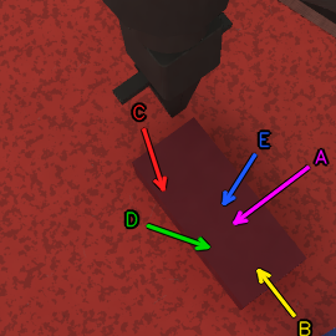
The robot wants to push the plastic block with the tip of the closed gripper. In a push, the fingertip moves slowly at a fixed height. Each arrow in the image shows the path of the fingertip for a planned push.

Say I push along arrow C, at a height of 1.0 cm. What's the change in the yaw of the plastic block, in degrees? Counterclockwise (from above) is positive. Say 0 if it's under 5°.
7
